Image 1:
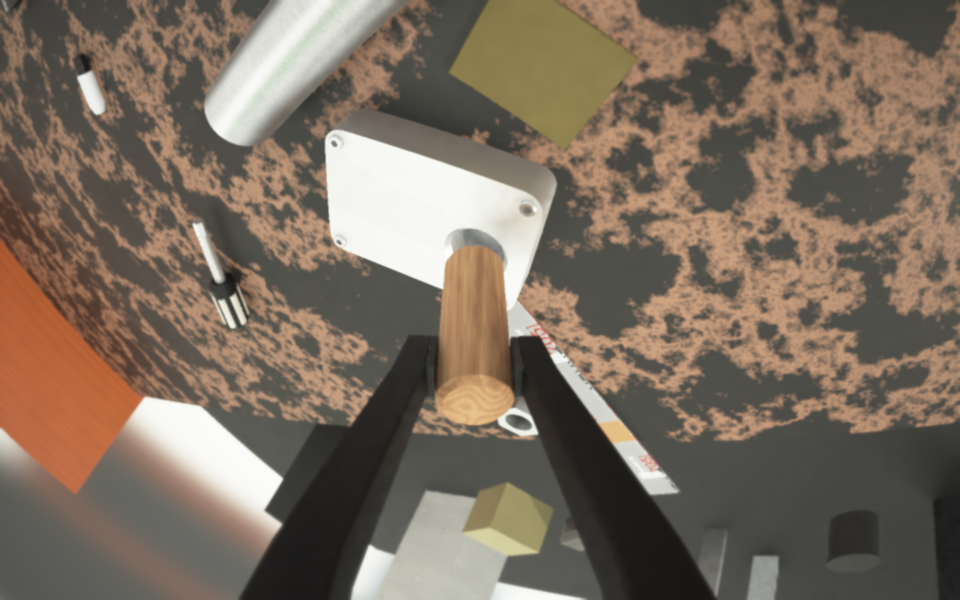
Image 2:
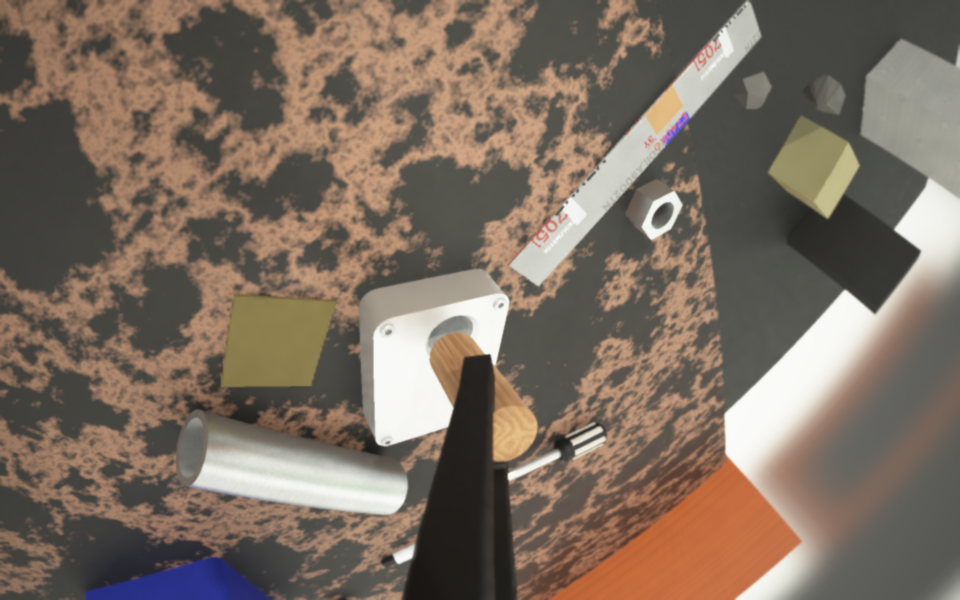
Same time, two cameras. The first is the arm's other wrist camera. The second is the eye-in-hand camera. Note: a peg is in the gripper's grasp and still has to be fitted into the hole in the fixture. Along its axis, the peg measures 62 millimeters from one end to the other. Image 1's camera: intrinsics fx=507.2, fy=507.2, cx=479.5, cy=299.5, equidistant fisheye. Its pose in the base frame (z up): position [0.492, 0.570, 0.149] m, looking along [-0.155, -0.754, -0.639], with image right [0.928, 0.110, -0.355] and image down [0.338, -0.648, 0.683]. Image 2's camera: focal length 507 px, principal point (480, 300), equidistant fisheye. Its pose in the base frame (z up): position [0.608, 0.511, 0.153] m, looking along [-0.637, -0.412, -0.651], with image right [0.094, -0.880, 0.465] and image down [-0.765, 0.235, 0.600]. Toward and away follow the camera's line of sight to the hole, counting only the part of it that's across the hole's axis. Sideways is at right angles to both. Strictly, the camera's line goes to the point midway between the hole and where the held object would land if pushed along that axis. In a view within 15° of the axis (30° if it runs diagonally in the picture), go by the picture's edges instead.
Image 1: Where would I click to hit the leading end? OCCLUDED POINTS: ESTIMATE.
(474, 266)

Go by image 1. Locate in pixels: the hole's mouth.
(475, 255)

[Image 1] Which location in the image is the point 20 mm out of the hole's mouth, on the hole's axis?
(455, 290)

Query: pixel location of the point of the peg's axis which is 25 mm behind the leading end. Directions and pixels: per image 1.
(474, 313)

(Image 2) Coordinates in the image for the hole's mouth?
(452, 338)

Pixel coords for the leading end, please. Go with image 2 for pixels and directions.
(452, 354)

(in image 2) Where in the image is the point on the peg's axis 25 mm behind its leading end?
(471, 382)

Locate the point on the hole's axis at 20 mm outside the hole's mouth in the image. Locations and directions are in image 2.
(473, 369)

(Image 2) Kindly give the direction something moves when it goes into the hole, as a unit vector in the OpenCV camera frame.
[-0.47, -0.60, 0.65]

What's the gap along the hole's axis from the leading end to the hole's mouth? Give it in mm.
11.4 mm

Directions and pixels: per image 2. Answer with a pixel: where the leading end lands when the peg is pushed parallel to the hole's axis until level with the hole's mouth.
(441, 336)

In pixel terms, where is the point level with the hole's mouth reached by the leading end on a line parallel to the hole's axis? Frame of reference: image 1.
(485, 247)

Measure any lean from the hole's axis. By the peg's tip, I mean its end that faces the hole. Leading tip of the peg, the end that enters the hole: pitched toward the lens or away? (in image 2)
Away

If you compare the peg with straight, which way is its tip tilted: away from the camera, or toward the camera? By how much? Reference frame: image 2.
Away from the camera, 22 degrees

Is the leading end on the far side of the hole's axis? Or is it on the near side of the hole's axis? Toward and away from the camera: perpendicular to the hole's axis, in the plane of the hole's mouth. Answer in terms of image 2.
Near side

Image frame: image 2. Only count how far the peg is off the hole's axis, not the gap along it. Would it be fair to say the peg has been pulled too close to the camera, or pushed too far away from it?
pulled

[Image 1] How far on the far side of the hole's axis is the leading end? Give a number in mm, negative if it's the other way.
-6.2
